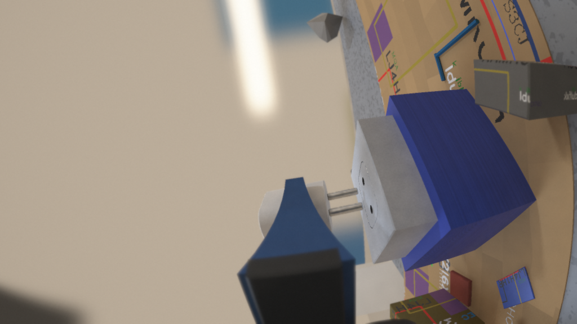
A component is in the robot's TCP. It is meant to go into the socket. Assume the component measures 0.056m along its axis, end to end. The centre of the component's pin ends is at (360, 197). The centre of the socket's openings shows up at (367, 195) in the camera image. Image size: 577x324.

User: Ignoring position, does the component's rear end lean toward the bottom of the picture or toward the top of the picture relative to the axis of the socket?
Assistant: down
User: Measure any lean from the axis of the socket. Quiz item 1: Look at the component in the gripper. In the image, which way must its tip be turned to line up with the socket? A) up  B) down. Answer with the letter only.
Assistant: B
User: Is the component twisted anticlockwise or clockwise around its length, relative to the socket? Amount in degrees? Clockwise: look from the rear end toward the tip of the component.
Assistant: anticlockwise, 34.5 degrees
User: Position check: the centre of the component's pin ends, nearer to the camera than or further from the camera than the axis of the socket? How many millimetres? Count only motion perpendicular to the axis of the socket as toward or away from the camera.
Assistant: Unclear from this view: somewhere between 7.0 mm nearer and 4.0 mm further. I'd look again from closer, or from another side.
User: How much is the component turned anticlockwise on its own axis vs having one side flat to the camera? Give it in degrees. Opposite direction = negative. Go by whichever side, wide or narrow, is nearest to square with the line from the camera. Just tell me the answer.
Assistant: -28.8
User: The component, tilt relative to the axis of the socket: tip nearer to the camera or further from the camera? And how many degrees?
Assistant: nearer, 8.2 degrees
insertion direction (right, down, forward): [0.99, -0.15, -0.05]
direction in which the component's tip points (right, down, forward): [0.96, -0.22, -0.18]
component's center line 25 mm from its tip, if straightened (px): (317, 205)
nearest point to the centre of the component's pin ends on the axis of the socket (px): (359, 196)
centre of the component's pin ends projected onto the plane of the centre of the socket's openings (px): (367, 196)
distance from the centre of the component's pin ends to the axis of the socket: 1.0 mm
